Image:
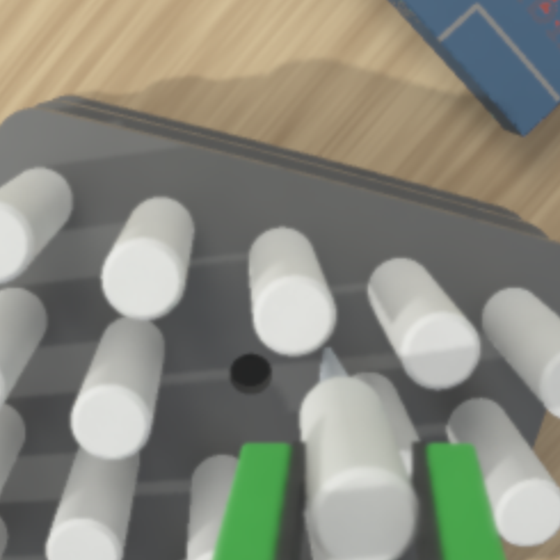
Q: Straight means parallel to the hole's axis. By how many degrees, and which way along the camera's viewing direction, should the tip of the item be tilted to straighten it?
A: 4° toward the camera
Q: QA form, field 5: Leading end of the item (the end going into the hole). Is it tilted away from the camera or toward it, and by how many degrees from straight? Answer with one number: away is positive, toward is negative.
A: 4°
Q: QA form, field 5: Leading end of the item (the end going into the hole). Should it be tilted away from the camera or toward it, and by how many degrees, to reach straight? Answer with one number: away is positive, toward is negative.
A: -4°
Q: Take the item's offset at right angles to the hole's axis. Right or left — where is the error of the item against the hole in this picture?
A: Right
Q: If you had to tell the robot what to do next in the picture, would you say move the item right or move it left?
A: I'd say move it left.
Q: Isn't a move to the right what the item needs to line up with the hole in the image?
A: No
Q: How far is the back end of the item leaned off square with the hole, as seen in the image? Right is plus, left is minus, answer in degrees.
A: -2°
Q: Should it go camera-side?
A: No.
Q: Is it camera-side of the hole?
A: Yes.
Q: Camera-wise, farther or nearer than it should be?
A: Nearer
